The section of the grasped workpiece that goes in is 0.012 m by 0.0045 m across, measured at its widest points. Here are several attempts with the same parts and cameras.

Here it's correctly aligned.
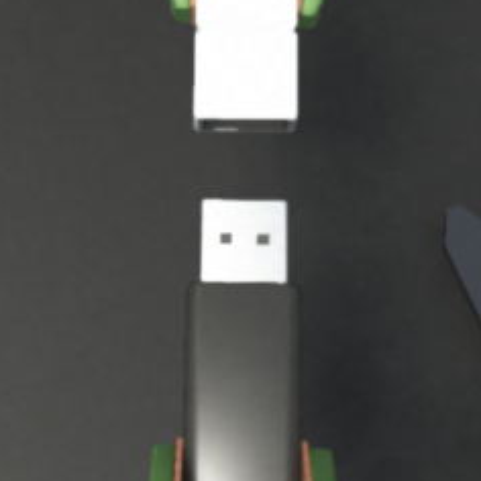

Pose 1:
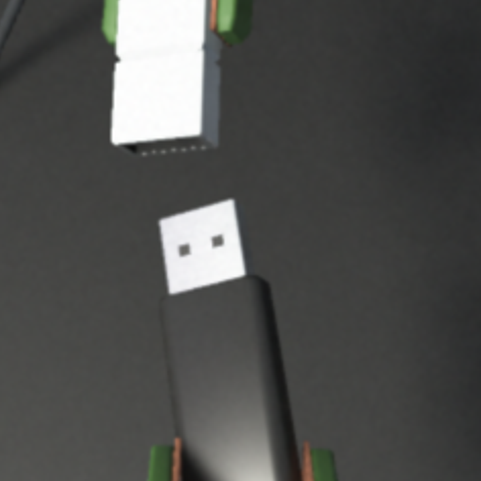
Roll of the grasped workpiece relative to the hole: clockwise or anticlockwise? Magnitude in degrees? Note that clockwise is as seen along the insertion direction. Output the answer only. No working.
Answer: Anticlockwise, 1 degree
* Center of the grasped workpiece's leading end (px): [201, 213]
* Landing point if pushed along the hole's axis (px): [203, 142]
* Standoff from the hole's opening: 10.9 mm

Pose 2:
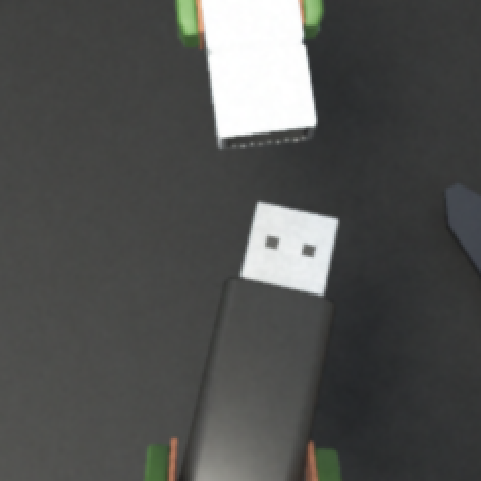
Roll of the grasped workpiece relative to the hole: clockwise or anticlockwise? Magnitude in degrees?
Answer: 0 degrees
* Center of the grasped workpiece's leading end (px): [297, 214]
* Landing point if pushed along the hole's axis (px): [284, 124]
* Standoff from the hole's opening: 14.0 mm

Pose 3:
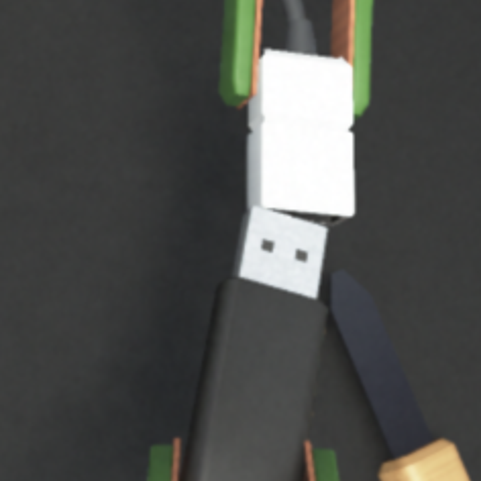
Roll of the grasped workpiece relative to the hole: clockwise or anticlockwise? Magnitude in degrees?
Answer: Anticlockwise, 2 degrees
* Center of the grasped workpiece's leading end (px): [285, 221]
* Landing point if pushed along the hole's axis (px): [285, 210]
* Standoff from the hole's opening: 1.6 mm

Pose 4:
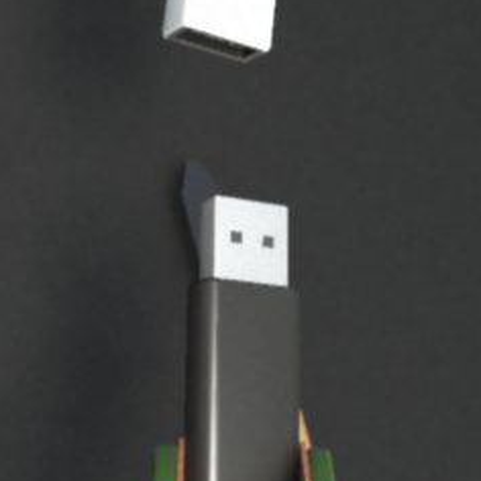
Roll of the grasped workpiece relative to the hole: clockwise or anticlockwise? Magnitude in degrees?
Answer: Anticlockwise, 1 degree
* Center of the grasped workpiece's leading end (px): [244, 203]
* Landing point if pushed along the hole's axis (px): [260, 49]
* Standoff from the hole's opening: 23.9 mm

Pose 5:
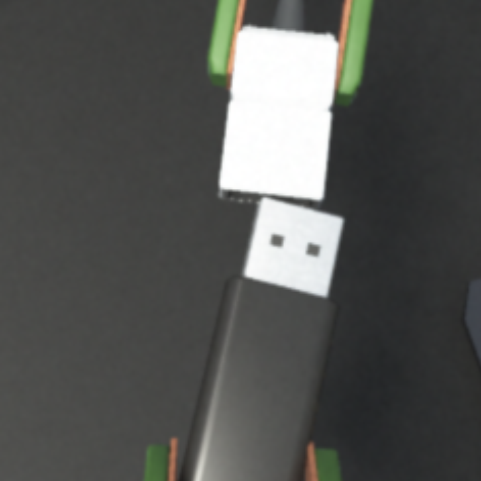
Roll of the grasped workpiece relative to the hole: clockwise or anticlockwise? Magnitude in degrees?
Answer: Clockwise, 7 degrees
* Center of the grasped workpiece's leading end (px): [300, 210]
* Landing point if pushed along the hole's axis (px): [301, 201]
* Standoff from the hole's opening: 1.4 mm

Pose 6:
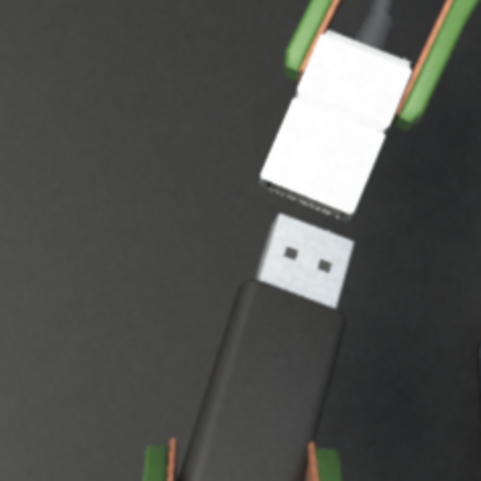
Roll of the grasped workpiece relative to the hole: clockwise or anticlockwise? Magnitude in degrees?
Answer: Clockwise, 8 degrees
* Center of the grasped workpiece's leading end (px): [313, 232]
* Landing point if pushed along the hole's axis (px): [323, 207]
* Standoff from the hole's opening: 4.2 mm
